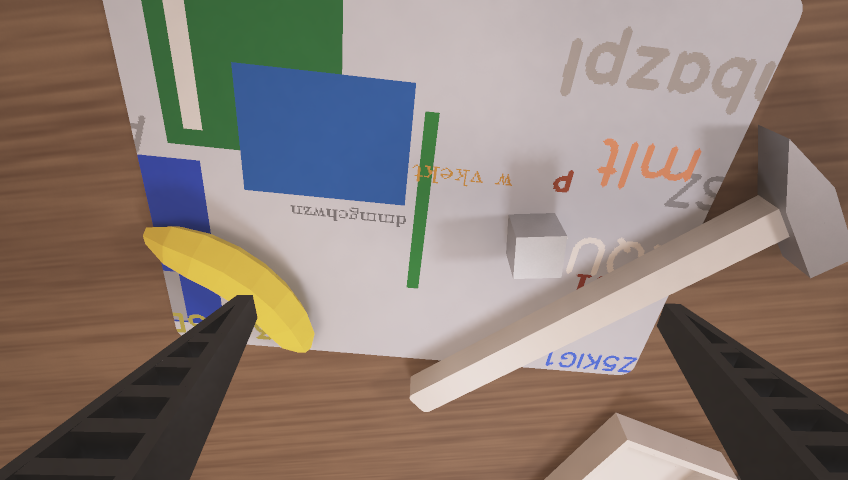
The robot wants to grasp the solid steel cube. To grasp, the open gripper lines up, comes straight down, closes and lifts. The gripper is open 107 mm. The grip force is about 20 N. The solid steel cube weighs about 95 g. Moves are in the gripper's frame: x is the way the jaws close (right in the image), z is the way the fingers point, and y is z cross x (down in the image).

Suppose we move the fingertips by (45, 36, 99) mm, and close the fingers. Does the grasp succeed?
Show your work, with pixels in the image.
Open fingertips: (424, 239) and (640, 243)
Their height above the table: 9 mm
Way in: clear.
The fingers overlap it by 14 mm from their tips.
Width at the pads: 23 mm
Once gripped, the pads press on it head-on.
Weight: about 95 g
Center of mass: (534, 245), 1 mm horizontally from the middle of where it's gripped
The pads can hold that.
Answer: Yes.
